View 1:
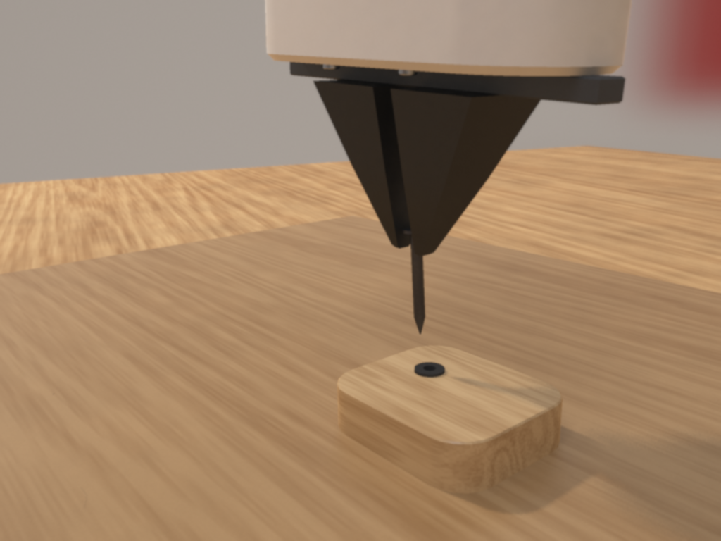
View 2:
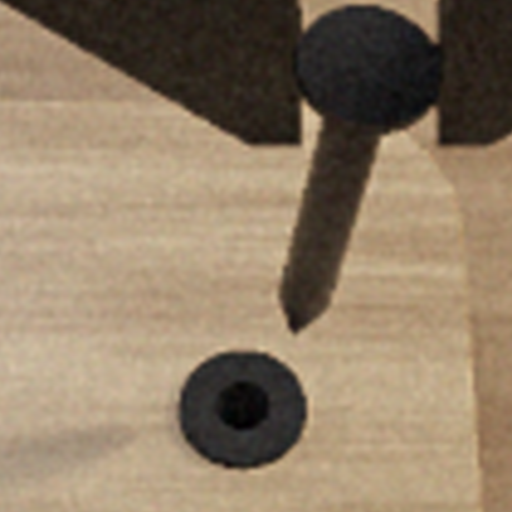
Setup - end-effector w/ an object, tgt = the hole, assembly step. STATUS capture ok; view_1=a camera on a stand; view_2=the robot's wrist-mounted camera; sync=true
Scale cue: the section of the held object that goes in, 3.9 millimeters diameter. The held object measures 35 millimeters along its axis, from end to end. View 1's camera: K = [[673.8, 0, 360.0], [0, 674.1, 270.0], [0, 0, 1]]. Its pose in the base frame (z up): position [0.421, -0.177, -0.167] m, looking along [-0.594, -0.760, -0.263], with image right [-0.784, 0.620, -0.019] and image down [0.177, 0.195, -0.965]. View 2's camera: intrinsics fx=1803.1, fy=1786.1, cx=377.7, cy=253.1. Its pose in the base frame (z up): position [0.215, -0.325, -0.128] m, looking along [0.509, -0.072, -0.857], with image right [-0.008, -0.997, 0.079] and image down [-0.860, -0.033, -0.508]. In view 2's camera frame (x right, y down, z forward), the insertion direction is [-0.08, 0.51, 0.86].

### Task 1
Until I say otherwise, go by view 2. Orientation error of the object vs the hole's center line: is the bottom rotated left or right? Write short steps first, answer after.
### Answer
Bottom at (294, 332)
30 mm back along its center line: (357, 109)
If it were straight, that would be at (314, 98)
The difference has a component of 43.3 px right
At about 16.72 px/mm, that's 43.3 / 16.72 = 2.6 mm
Its upper end leans asin(2.6 / 30) = 5° that way, so its bottom points left
=> Left

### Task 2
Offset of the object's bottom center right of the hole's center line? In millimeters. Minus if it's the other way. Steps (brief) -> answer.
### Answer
Bottom at (294, 332), hole at (242, 405)
Gap along the axis ≈ 11.1 mm
Pushed straight in, it lands at (289, 397)
Its miss has a component of 45.6 px right
Scale that way ≈ 12.65 px/mm
Offset = 45.6 / 12.65 = 3.6 mm
=> +3.6

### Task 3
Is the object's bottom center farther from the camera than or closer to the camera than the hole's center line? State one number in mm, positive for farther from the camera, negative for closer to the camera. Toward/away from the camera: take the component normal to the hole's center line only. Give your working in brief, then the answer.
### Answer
View 2: bottom at (294, 332), hole at (242, 405)
View 1: bottom at (420, 334), hole at (429, 368)
Let g be the gap along the axis, d the offset away from view 2's camera, and s the offset to the right in view 2
s ≈ 3.6 mm
In view 2 it looks 5.6 mm out along the axis: 0.43 g + 0.9 d - 0.03 s = 5.6
In view 1 it looks 11.0 mm out along the axis: 0.92 g - 0.27 d + 0.29 s = 11.0
Solving: g = 11.1 mm, d = 1.0 mm
=> +1.0
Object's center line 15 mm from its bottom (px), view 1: (418, 289)
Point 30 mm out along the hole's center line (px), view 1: (430, 280)
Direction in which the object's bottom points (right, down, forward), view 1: [0.06, 0.98, 0.18]
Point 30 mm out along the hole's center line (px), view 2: (249, 205)
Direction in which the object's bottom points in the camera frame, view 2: [-0.16, 0.49, 0.86]
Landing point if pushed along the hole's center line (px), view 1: (420, 365)
